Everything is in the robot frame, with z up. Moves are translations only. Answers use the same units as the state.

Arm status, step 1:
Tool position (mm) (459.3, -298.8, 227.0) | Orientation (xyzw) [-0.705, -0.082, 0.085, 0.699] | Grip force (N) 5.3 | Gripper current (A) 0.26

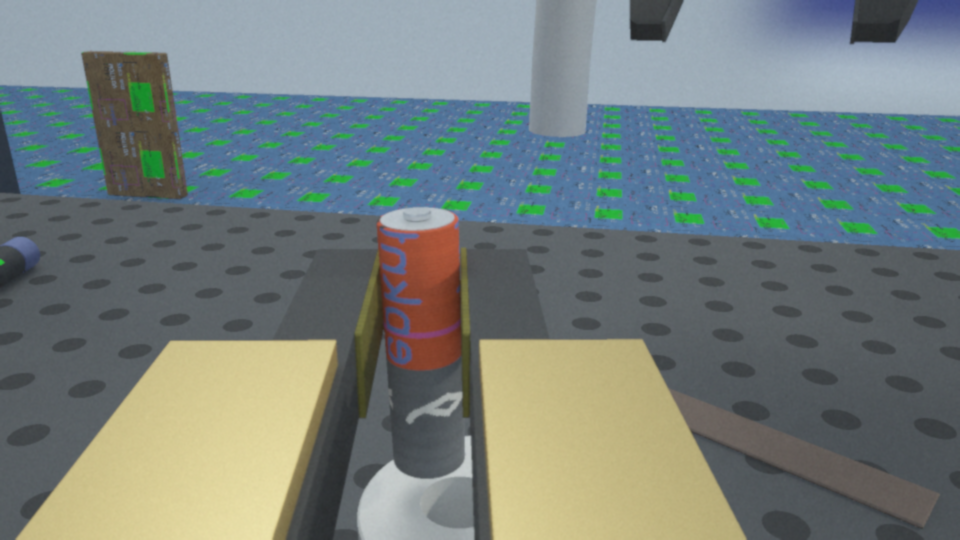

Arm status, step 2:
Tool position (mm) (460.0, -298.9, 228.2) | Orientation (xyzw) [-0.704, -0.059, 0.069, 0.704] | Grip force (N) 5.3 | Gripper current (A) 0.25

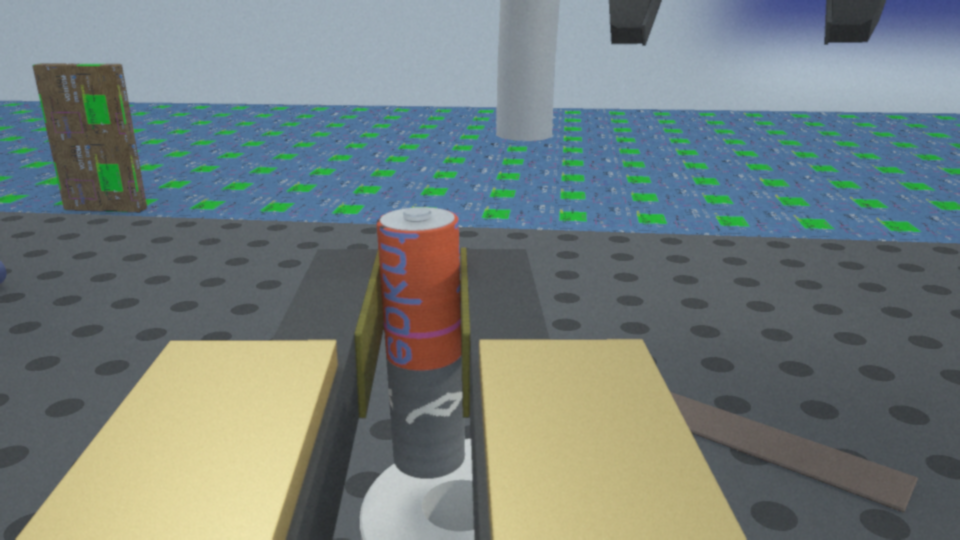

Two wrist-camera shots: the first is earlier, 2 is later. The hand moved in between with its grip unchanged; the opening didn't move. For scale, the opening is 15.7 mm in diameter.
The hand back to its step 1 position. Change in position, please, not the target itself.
(-0.7, 0.1, -1.2)

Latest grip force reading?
5.3 N
